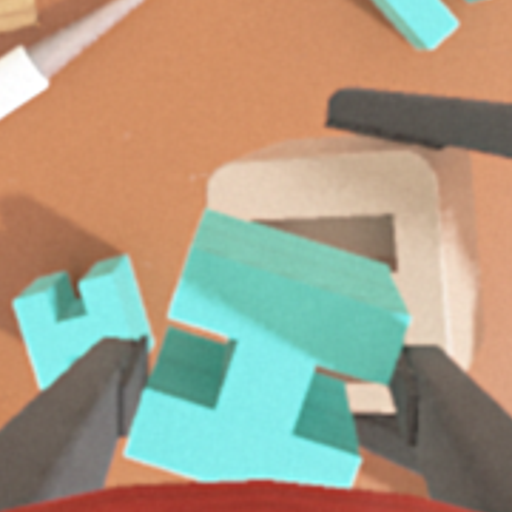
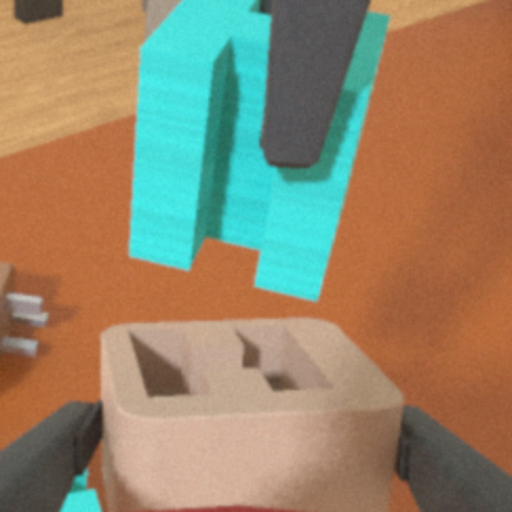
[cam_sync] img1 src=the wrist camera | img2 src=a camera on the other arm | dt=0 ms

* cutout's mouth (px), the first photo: [317, 301]
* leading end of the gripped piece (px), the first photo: [266, 323]
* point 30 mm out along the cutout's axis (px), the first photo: [263, 345]
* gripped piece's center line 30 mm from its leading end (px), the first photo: [265, 372]
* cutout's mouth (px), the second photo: [223, 357]
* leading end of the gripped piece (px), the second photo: [243, 228]
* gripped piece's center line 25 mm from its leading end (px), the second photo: [263, 104]
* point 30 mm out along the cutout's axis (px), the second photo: [229, 207]
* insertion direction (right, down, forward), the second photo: [-0.03, 0.93, 0.36]
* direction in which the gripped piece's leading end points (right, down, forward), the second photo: [-0.09, 0.75, 0.66]
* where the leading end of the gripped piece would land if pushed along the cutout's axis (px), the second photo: [237, 355]
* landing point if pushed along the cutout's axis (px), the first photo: [313, 287]
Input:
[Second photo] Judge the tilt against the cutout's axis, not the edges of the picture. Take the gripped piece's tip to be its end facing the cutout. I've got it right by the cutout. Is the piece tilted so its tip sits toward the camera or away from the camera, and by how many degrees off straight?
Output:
Tip away from the camera, 20°
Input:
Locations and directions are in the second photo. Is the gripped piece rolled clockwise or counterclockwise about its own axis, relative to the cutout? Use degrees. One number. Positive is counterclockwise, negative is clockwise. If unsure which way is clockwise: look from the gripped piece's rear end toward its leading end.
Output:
-24
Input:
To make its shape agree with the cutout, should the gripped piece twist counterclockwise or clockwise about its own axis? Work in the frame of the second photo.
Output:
counterclockwise
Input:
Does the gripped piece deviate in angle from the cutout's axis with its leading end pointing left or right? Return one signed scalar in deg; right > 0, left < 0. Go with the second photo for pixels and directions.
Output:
-5
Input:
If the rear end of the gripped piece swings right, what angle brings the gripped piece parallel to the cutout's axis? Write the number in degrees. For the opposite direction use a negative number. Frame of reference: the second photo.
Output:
-5
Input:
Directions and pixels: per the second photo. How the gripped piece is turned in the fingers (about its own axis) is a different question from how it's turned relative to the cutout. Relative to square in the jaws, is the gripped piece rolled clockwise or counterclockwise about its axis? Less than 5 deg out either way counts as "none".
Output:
clockwise
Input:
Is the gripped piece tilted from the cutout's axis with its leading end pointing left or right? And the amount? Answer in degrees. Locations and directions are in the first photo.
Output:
left, 21 deg
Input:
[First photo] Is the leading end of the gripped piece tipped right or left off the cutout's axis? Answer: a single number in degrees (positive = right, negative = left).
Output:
-21
